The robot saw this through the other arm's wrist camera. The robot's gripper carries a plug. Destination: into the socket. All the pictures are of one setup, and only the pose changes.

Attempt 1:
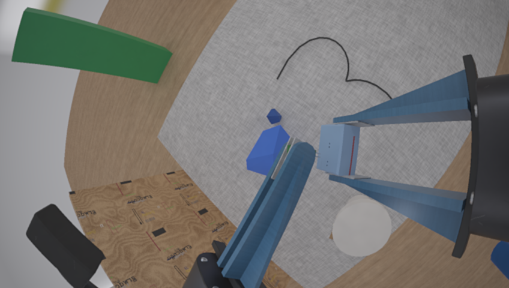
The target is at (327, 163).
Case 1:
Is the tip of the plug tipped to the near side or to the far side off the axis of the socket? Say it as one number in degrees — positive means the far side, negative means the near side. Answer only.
10

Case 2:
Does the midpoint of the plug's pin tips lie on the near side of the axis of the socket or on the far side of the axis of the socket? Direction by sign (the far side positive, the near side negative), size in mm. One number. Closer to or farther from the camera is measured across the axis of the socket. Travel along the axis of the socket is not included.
6.0

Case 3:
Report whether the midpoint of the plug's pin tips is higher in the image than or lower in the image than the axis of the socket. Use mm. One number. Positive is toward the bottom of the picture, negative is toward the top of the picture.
-5.7
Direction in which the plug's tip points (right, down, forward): [0.89, 0.17, 0.43]

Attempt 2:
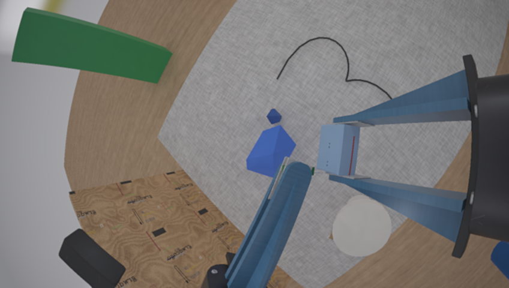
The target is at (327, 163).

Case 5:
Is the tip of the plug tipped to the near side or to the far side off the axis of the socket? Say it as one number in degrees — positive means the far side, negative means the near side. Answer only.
-2

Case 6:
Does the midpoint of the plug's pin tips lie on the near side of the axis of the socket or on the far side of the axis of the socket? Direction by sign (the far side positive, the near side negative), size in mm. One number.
2.3

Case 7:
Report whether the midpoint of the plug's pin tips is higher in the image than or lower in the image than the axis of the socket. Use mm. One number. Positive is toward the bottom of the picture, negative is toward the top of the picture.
5.8
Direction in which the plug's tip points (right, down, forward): [0.96, 0.09, 0.25]

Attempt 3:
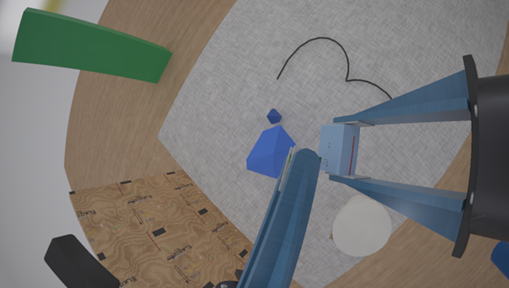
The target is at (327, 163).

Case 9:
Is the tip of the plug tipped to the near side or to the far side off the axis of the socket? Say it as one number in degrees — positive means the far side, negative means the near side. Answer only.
0

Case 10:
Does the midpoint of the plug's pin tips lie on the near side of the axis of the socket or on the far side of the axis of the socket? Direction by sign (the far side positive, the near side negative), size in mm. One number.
-0.2

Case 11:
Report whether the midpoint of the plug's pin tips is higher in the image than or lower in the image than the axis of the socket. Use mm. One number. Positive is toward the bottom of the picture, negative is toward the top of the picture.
-1.7
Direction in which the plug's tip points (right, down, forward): [0.96, 0.08, 0.27]

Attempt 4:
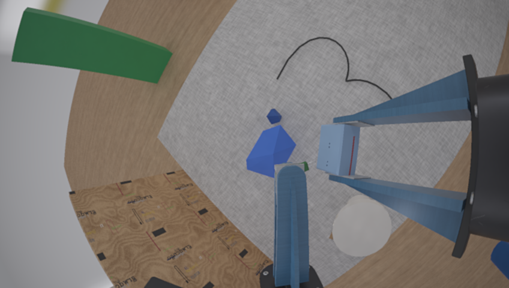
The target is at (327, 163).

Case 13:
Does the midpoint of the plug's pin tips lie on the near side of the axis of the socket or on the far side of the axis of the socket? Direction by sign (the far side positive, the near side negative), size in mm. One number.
3.3

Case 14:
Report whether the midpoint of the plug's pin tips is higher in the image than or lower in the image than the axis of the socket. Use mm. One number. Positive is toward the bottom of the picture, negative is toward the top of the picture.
-0.5
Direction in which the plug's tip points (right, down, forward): [0.93, -0.36, 0.02]

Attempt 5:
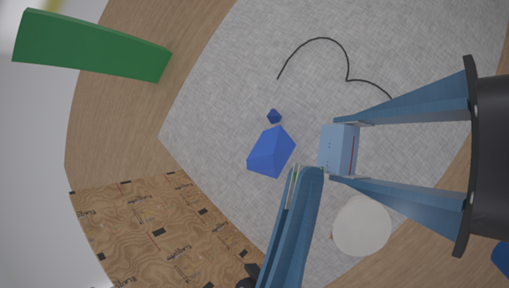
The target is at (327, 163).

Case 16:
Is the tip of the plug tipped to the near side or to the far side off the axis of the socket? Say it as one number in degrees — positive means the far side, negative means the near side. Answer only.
7

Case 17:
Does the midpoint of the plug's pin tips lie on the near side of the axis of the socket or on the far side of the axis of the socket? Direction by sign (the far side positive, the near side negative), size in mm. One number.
-2.7

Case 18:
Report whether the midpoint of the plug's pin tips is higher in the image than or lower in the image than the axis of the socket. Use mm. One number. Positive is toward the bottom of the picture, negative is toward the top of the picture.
3.9
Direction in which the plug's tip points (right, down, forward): [0.91, -0.11, 0.41]

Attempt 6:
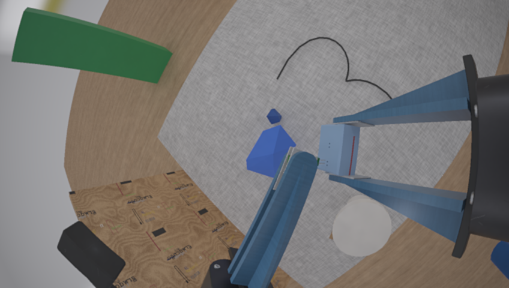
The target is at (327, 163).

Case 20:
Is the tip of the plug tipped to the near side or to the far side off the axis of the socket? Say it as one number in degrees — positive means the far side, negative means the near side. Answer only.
1

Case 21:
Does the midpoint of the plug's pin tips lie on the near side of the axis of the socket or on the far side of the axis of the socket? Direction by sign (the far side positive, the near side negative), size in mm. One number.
-0.1

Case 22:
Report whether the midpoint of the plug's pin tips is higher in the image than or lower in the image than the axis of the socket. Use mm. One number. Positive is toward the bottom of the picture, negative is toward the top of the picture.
-1.2
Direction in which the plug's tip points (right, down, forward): [0.95, 0.08, 0.30]

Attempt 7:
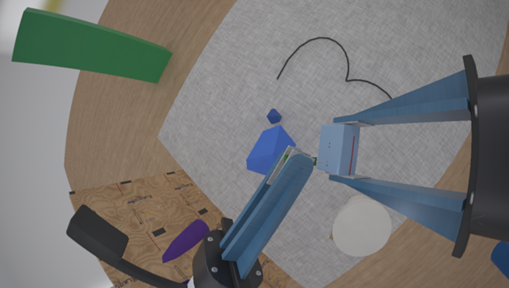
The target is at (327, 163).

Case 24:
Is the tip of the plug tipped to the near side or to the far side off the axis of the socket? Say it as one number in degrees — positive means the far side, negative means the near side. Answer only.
-2

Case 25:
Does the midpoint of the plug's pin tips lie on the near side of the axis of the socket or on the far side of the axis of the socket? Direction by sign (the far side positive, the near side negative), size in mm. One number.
-0.1

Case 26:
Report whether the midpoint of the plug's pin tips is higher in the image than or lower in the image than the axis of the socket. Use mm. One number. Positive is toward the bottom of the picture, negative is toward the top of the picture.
-1.1
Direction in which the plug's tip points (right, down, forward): [0.97, 0.09, 0.23]
